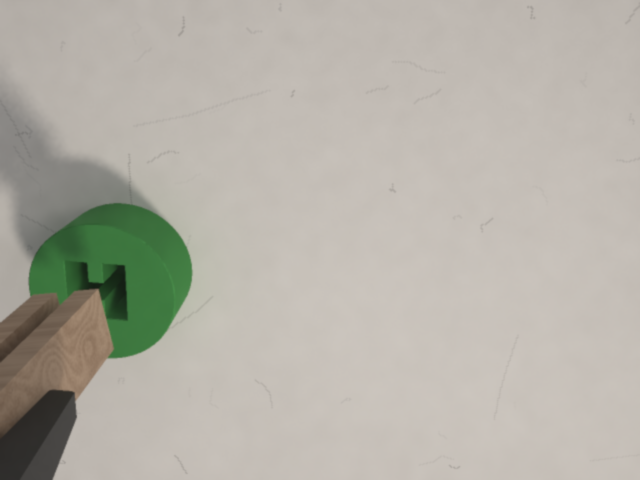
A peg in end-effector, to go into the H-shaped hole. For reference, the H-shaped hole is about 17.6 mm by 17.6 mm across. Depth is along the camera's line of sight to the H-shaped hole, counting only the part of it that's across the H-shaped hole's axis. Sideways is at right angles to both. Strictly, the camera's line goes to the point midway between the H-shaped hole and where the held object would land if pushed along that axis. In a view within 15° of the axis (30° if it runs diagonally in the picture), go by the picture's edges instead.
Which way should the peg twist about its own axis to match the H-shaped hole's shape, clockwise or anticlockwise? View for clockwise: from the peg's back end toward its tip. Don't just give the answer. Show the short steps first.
Across its tip, its midline runs from [65, 291] to [82, 351]
Matched to the H-shaped hole, that would run from [71, 291] to [76, 351]
So it's rolled about 10° anticlockwise
Final answer: Clockwise
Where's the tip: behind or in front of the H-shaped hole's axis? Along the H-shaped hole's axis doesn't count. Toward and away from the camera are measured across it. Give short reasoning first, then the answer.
Tip at [73, 322], H-shaped hole at [96, 291]
Gap along the axis ≈ 22.4 mm
Pushed straight in, it lands at [107, 285]
Its miss has a component of 11.0 px toward the viewer
Scale that way ≈ 3.01 px/mm
Offset = 11.0 / 3.01 = 3.7 mm
Final answer: In front
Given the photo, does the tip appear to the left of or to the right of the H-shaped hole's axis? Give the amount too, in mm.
Right, 1.3 mm
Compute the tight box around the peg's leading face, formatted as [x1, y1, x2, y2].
[35, 289, 112, 354]
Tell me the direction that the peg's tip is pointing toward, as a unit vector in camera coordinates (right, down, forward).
[0.05, -0.33, 0.94]
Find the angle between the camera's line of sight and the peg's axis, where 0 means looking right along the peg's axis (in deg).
37°
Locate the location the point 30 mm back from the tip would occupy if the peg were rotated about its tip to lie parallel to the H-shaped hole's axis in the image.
[11, 390]
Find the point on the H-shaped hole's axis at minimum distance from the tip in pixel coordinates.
[61, 328]
